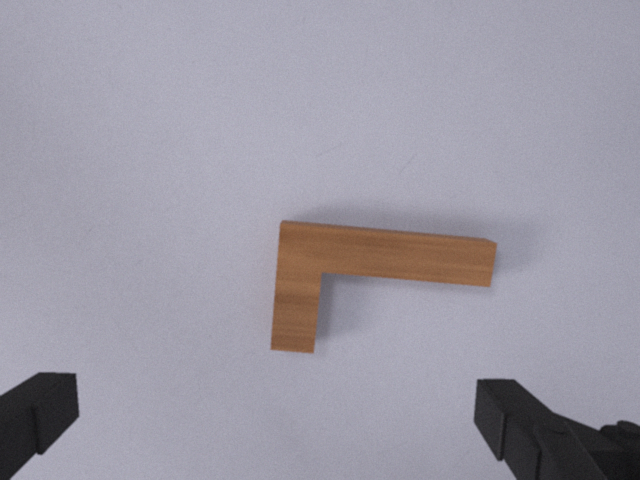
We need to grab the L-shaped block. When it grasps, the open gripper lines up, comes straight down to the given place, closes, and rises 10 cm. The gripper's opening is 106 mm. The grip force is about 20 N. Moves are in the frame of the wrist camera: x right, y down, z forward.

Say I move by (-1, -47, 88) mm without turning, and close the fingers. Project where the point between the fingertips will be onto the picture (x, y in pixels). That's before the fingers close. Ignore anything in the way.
(294, 228)

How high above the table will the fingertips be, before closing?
10 mm

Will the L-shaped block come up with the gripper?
No.

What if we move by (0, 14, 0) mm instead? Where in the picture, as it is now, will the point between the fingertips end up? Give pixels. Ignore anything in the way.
(277, 449)

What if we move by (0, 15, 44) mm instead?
(289, 394)

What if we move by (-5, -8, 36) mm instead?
(273, 338)

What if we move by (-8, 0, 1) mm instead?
(247, 395)

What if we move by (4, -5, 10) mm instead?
(294, 366)

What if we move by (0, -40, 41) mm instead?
(288, 246)

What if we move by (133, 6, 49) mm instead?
(636, 364)

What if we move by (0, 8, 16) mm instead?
(282, 404)
